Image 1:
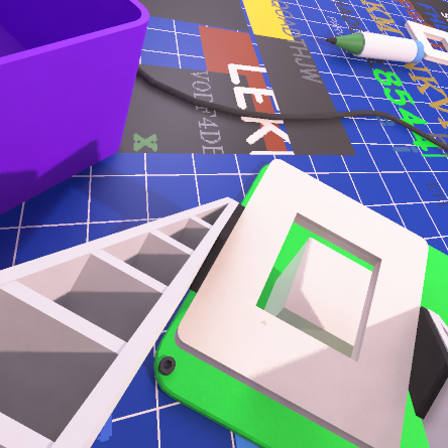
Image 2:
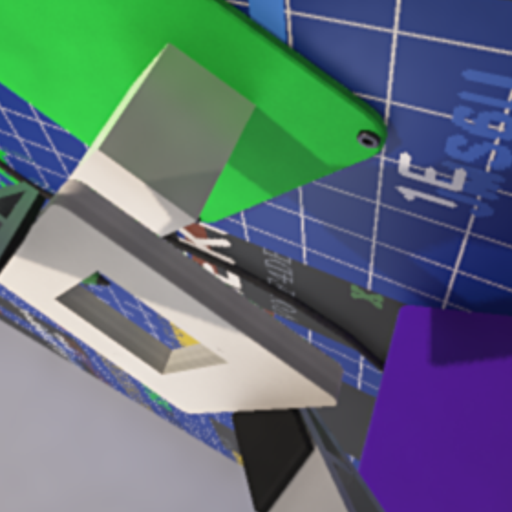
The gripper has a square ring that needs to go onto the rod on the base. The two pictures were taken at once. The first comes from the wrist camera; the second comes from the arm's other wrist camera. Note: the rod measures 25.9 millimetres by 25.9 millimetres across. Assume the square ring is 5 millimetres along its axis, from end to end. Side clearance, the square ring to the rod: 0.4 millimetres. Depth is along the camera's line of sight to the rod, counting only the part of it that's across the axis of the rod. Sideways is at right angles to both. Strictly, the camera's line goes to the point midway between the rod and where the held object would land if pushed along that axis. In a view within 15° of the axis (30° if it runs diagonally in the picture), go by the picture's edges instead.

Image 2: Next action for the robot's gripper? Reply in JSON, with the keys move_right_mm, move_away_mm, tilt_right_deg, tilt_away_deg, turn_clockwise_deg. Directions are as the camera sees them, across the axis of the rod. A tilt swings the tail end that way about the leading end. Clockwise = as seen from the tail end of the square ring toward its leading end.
{"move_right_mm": -13.5, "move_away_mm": 12.6, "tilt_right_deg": -2, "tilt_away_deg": 6, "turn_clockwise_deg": 0}

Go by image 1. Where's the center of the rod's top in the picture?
(333, 289)

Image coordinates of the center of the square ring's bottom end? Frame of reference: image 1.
(317, 287)

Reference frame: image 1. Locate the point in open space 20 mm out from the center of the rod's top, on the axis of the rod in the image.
(363, 258)

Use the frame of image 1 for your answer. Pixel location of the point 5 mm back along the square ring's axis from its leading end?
(324, 280)

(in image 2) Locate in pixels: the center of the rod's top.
(127, 198)

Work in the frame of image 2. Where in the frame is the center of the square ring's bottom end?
(145, 301)

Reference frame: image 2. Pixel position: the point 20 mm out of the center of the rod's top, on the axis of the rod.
(80, 277)

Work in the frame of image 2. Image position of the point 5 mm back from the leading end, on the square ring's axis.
(133, 326)

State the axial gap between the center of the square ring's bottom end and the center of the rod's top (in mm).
20.1

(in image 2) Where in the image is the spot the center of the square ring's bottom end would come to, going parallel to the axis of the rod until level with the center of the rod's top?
(191, 212)

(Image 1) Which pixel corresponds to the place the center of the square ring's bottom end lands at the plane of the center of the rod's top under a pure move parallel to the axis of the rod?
(288, 318)
